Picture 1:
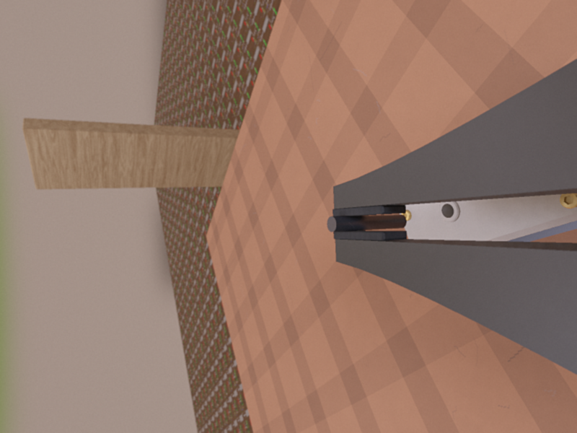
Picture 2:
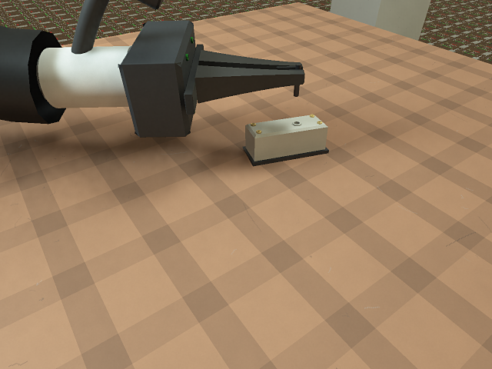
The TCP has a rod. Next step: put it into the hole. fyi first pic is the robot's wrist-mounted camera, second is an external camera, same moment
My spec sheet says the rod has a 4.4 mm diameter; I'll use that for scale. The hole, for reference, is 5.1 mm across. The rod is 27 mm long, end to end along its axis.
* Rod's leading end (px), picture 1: (401, 221)
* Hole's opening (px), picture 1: (447, 210)
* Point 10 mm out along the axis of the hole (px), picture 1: (427, 214)
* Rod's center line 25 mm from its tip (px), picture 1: (336, 224)
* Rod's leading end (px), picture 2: (296, 95)
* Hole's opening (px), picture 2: (296, 122)
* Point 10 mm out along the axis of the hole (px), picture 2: (297, 112)
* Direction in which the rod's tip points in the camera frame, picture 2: [0.02, 0.75, 0.66]
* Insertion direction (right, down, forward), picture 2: [0.01, 0.83, 0.56]
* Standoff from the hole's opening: 24 mm
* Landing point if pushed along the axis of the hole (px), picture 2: (294, 122)
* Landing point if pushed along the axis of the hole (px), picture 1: (453, 210)
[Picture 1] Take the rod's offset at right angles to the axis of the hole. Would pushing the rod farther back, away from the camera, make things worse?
No
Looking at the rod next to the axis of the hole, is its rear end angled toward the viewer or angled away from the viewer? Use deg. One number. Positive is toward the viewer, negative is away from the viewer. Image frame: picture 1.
1
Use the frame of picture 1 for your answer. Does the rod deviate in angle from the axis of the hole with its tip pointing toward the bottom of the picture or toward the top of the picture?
Down
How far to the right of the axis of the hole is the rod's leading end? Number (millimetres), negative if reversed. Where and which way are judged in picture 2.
-2
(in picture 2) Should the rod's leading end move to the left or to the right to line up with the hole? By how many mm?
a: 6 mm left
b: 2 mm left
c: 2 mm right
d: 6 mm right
c
